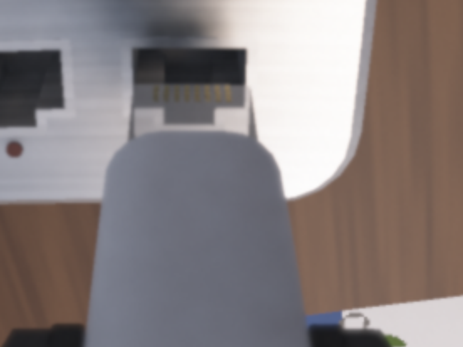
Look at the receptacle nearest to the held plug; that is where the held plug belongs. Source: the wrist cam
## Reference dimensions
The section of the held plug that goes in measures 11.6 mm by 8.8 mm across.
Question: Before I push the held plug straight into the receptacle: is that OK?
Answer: Yes. It's lined up and straight, so guide it straight in.
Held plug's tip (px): (191, 112)
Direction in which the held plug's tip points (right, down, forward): [0.00, -0.68, 0.73]
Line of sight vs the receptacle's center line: 26°
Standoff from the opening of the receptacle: 7.9 mm
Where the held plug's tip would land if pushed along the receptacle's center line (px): (190, 79)
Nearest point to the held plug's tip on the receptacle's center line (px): (190, 111)
